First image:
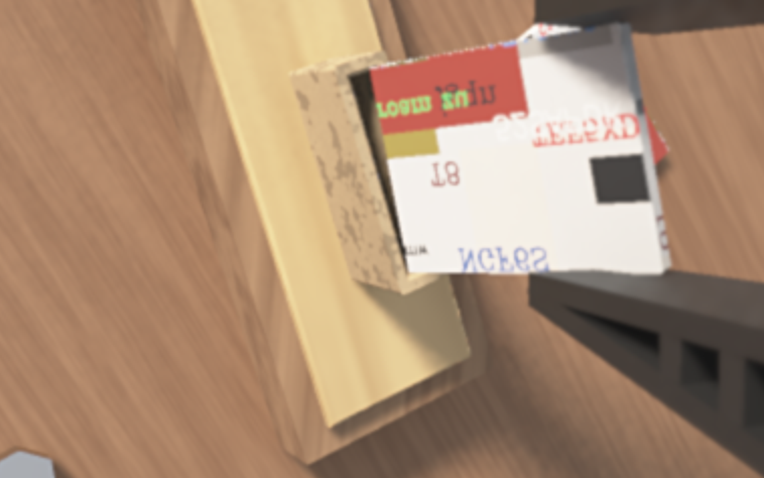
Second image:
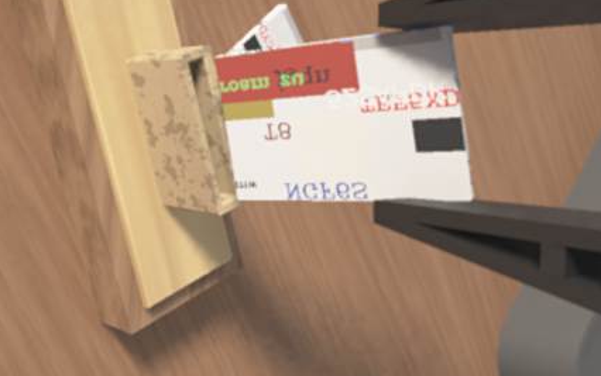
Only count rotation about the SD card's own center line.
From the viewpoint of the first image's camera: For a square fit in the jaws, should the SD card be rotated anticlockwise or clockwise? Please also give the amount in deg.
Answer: Clockwise, 12.1°

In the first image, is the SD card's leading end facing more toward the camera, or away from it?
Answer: Away

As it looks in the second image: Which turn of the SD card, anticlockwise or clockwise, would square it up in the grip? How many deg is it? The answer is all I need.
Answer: Clockwise, 12.1°

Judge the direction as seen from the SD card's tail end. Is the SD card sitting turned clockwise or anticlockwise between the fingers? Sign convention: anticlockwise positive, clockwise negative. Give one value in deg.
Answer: 12.1
